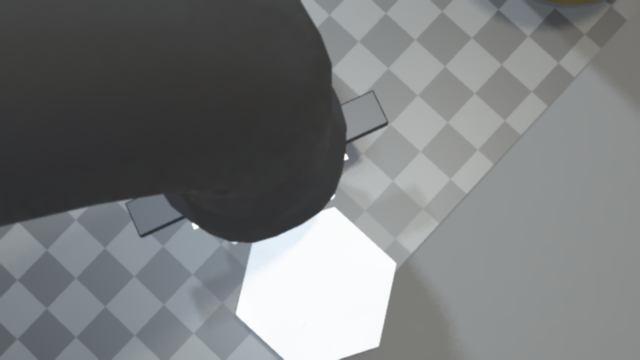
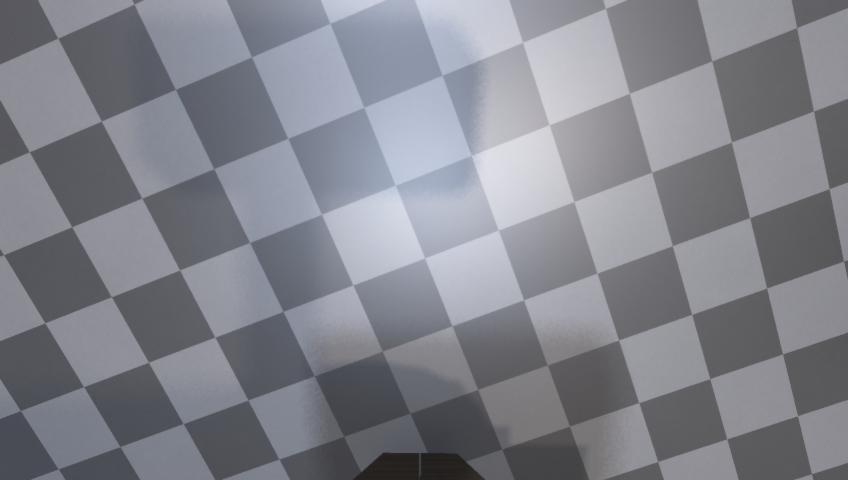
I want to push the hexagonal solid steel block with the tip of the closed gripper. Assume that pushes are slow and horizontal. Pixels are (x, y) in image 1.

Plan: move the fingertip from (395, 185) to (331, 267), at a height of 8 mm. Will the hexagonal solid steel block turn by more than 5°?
No.
